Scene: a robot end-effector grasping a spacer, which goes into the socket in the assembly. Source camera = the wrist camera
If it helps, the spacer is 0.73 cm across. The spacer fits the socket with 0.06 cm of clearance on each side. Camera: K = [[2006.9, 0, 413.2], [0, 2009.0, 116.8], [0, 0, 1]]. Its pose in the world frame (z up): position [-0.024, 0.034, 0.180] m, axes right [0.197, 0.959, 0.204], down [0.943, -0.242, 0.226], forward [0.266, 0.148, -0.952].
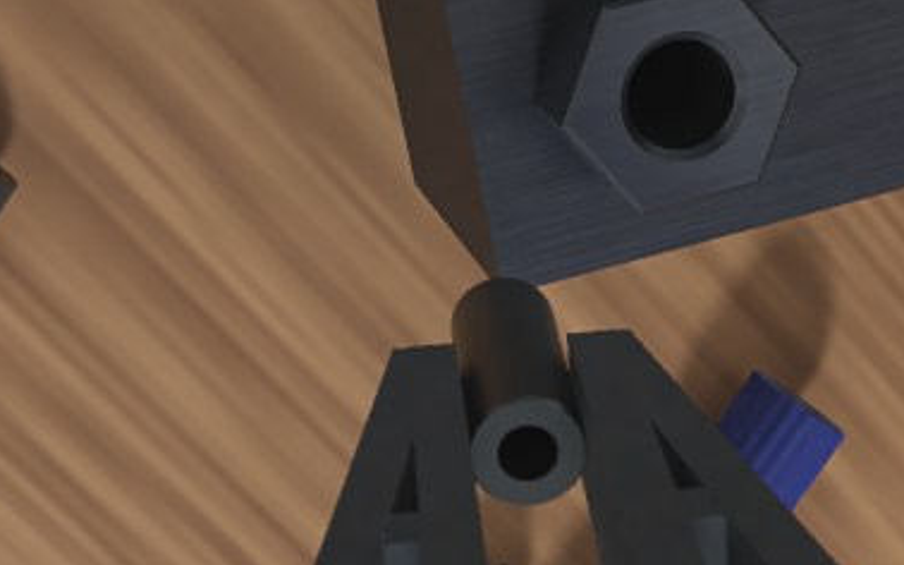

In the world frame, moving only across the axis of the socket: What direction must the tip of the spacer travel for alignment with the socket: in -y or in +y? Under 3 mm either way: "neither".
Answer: +y

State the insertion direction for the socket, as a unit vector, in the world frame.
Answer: [0.00, 0.00, -1.00]

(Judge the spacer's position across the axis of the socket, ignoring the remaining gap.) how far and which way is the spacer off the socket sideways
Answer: 16 mm left

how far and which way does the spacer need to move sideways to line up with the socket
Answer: 16 mm right

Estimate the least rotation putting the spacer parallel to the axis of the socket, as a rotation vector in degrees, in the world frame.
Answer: [-10, -1, 0]

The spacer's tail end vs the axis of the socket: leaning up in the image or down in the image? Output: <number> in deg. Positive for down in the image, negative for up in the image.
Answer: 3

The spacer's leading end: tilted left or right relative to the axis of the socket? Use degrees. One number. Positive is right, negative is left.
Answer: 10

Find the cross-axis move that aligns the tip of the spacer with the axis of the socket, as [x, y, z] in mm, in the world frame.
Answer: [-9.9, 18.5, 0.0]

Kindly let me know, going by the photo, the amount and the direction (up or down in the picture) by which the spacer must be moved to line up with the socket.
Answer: Up, 13 mm

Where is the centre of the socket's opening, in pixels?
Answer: x=684, y=96

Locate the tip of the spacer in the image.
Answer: x=502, y=326

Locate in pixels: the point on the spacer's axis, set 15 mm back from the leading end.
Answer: x=521, y=420

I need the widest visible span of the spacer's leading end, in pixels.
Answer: 105 px

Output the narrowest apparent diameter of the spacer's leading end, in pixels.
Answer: 96 px

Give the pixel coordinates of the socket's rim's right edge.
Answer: x=738, y=94

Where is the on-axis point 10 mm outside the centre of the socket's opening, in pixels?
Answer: x=733, y=128

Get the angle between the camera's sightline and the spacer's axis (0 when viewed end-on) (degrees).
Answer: 23 deg

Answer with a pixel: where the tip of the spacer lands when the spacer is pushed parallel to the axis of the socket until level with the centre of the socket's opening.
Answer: x=471, y=284

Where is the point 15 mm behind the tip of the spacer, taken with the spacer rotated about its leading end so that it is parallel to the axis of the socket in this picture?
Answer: x=562, y=405
